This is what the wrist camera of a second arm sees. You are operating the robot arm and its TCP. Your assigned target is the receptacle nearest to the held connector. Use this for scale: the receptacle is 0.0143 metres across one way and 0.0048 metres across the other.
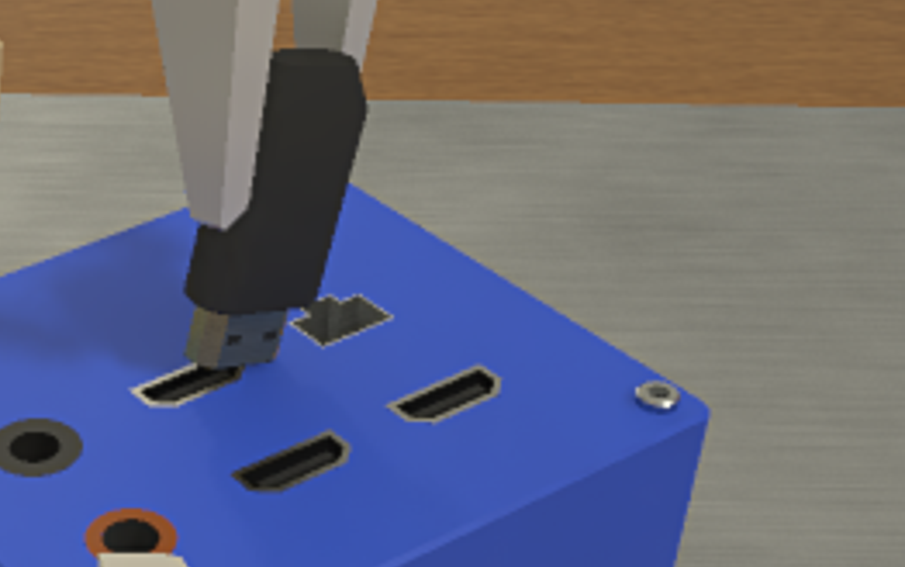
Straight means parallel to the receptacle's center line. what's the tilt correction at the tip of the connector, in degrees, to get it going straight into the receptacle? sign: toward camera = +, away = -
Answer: -10.5°

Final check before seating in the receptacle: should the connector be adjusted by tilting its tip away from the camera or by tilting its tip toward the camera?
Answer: It should be adjusted by tilting its tip 10.5° away from the camera.

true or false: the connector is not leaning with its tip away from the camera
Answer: true

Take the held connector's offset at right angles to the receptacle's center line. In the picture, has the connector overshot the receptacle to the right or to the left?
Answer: It has overshot to the right.

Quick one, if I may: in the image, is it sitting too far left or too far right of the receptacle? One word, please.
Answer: right

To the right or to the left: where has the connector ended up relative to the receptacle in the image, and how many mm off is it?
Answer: To the right, 5.4 mm

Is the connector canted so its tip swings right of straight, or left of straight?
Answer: Left

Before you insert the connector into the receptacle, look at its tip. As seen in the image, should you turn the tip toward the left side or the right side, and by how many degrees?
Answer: The right side, 11.2 degrees

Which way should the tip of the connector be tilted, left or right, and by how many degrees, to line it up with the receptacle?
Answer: Right, 11.2 degrees

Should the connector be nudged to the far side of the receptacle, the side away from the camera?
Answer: No

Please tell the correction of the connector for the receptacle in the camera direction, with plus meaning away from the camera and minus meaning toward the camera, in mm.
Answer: -2.6 mm
